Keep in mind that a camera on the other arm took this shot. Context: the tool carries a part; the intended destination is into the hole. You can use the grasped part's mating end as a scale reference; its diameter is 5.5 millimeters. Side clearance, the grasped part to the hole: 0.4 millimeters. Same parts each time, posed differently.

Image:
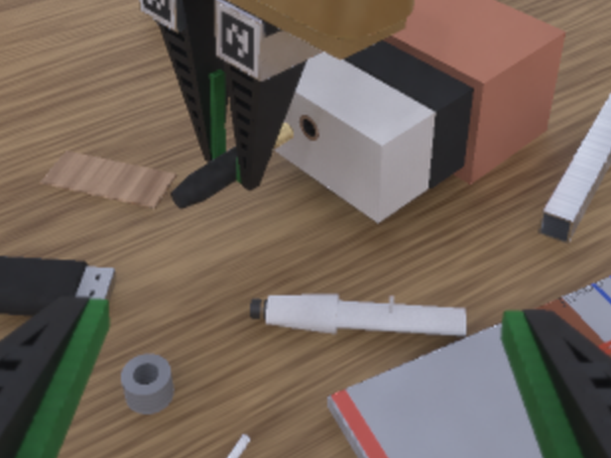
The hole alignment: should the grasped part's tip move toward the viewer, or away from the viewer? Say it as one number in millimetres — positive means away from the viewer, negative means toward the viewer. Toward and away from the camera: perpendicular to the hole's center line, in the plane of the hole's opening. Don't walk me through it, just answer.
2.8
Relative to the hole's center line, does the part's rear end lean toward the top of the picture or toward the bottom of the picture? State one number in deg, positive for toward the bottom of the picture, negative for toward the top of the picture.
2
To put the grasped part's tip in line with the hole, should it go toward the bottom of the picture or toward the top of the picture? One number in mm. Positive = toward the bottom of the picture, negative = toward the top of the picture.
2.6
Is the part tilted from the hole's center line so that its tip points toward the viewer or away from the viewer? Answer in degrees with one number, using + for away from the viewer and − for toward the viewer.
-7
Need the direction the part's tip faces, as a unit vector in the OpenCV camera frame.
[0.78, -0.49, 0.40]

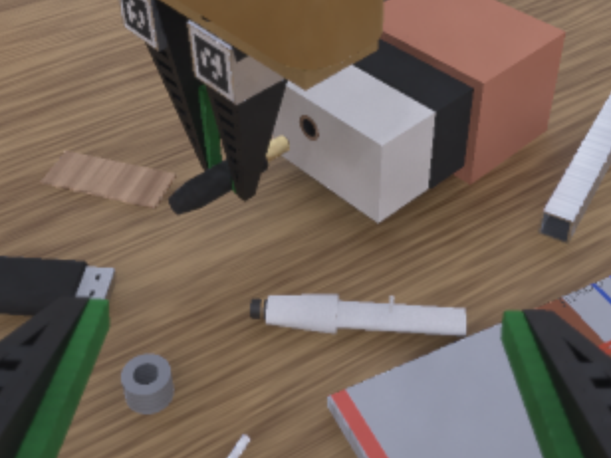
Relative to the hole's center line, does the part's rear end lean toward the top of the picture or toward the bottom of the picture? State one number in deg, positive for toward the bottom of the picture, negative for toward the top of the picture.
0
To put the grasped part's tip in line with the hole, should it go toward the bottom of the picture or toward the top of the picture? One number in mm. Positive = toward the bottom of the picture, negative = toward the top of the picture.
-0.3
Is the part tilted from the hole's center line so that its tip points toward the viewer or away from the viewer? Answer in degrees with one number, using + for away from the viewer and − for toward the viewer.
0
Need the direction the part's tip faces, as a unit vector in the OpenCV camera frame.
[0.75, -0.42, 0.50]

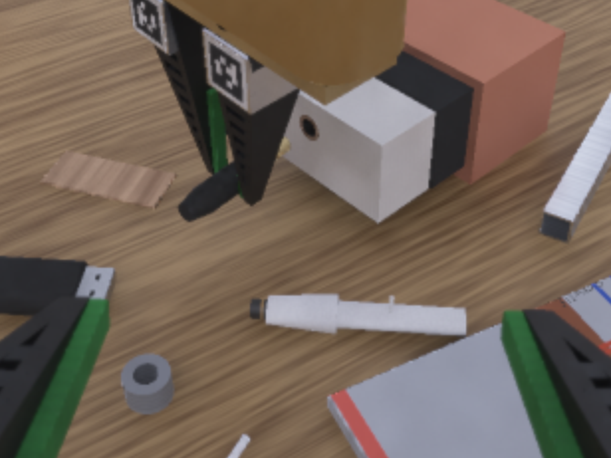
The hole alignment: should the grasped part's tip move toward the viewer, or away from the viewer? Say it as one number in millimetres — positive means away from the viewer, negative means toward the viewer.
0.2
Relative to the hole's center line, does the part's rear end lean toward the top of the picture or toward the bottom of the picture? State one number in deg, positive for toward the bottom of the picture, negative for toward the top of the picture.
4
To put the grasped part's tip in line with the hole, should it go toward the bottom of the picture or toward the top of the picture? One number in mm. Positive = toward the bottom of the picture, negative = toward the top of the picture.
-0.2
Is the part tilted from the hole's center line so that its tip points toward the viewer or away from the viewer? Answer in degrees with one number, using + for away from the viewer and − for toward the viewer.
4
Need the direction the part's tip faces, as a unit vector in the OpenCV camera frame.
[0.67, -0.47, 0.57]

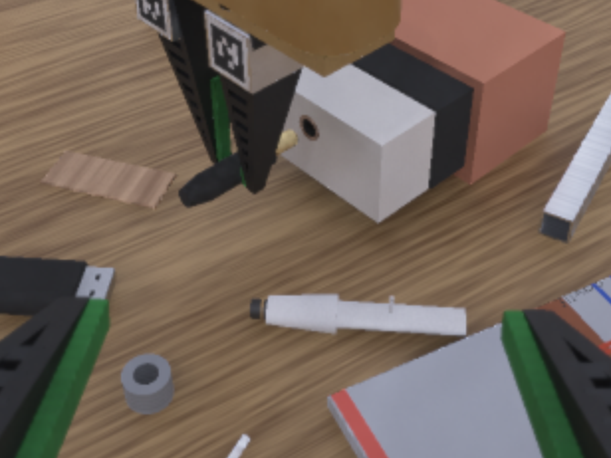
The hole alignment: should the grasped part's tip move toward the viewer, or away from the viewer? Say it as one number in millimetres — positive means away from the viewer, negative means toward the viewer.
0.1
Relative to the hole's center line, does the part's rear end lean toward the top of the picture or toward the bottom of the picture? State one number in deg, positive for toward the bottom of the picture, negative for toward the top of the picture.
0
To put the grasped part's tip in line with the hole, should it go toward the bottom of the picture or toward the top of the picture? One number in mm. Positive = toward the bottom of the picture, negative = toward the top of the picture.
0.1
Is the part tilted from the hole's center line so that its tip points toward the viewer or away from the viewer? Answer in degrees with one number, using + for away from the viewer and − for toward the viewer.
0
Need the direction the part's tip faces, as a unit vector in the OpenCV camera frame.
[0.75, -0.42, 0.52]

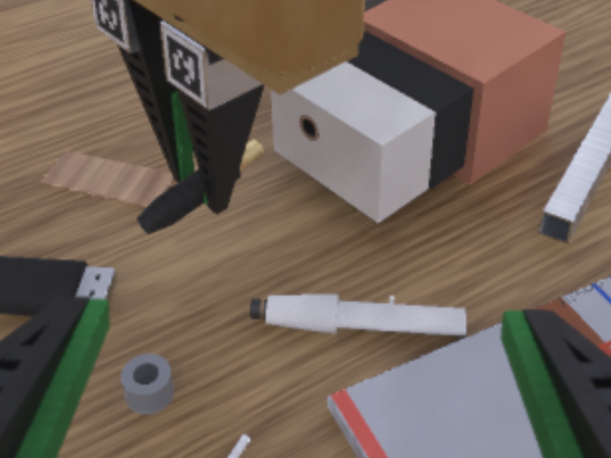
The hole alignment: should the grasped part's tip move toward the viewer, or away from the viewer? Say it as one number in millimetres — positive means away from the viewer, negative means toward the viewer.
6.4
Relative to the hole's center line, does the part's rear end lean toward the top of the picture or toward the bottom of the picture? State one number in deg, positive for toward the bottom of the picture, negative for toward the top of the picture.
4
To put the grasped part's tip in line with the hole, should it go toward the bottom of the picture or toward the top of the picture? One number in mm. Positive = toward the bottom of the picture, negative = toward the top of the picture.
2.7
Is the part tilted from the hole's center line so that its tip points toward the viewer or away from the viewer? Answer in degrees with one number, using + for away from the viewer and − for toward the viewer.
-4
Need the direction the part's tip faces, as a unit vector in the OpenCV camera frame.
[0.74, -0.51, 0.44]

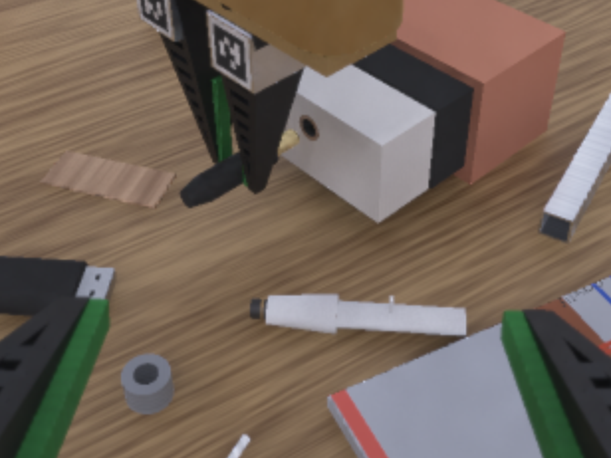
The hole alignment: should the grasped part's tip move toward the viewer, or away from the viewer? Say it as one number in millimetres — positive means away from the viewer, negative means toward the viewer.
0.0
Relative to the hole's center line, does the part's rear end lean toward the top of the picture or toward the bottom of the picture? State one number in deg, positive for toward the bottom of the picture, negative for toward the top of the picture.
0
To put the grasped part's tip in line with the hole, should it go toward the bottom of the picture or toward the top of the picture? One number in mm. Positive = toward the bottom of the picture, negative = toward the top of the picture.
0.0
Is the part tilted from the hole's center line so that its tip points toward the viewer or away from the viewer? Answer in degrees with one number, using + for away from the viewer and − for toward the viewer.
0
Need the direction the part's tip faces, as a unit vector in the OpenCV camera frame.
[0.75, -0.43, 0.51]

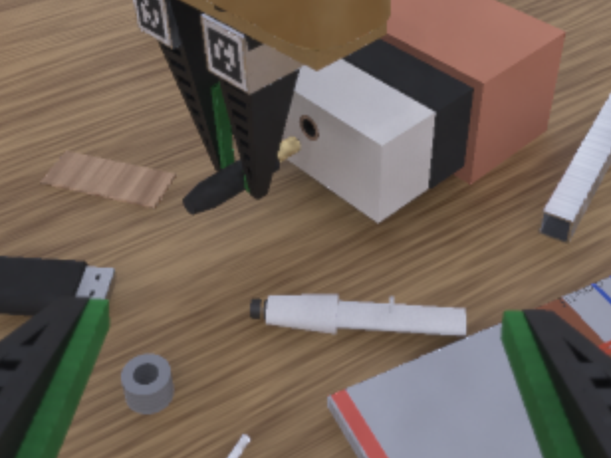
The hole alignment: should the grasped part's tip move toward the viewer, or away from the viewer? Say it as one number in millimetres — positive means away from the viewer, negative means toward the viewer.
-2.3
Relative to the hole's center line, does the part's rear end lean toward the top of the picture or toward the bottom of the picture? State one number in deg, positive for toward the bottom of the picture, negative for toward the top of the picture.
0
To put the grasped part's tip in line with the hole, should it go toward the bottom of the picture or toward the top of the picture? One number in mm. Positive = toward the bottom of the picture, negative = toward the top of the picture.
-2.1
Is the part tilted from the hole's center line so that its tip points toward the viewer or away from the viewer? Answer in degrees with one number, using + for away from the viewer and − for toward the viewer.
0
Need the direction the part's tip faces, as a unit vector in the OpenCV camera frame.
[0.75, -0.43, 0.51]
